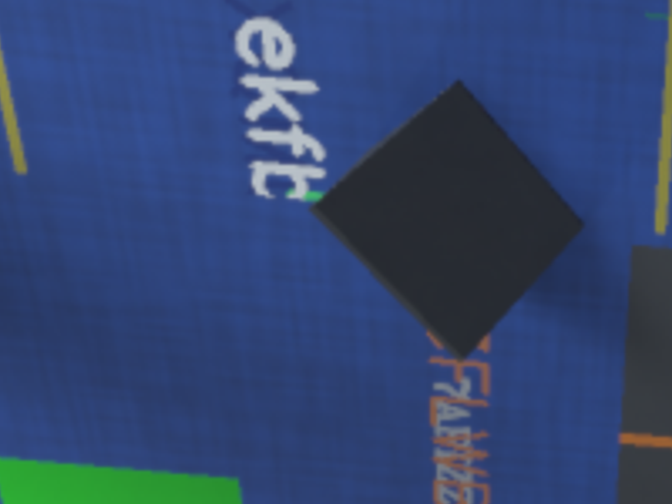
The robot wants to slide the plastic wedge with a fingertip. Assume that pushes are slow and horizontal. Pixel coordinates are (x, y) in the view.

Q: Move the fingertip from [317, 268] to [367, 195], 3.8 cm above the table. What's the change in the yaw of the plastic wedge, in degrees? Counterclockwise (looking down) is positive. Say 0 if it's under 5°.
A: -29
